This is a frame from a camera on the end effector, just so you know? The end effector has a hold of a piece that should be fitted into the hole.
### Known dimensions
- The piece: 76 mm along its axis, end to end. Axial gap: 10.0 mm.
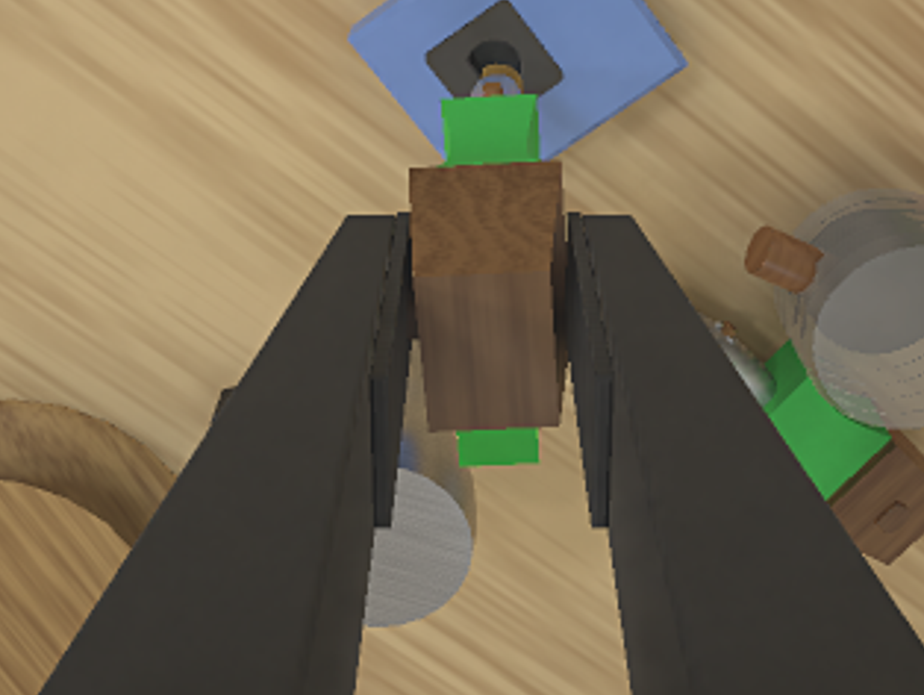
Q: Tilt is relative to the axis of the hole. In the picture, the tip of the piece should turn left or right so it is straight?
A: left

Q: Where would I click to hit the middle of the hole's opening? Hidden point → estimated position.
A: (494, 68)

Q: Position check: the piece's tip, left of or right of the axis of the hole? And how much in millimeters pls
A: 0.5 mm right

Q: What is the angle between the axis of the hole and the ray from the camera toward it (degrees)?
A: 18

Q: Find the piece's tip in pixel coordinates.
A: (498, 86)

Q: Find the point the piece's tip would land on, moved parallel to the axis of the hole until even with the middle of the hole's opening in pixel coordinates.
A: (496, 68)

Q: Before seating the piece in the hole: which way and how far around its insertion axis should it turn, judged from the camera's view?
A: counterclockwise 32°

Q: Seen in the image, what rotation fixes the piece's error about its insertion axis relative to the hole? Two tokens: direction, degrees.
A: anticlockwise 32
